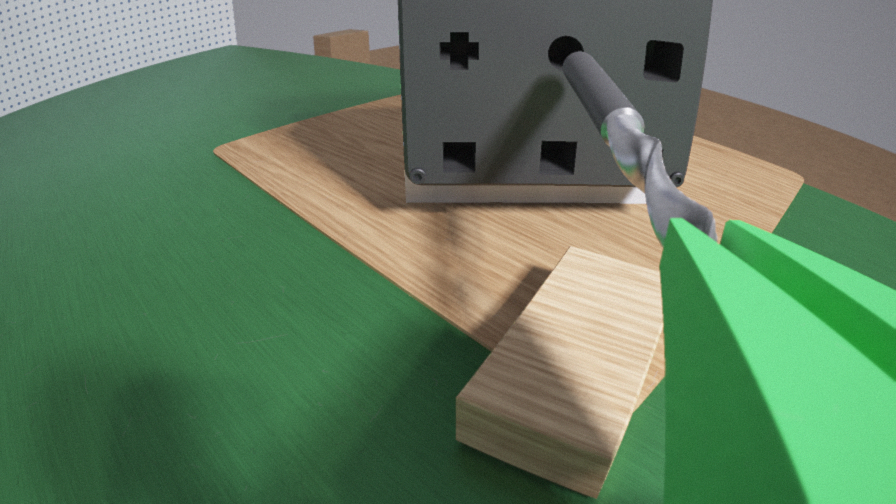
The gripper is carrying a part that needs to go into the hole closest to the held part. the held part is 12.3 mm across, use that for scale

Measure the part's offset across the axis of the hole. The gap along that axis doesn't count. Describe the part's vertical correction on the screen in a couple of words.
Move it up

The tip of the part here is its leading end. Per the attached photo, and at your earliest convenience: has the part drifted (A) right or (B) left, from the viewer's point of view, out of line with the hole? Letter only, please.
A

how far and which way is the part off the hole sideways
2 mm right

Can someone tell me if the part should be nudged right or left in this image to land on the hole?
It should be nudged left.

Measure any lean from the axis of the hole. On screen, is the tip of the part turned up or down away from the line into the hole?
up

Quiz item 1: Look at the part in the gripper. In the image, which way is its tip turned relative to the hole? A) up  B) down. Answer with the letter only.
A

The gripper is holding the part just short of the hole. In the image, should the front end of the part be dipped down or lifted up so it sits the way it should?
down
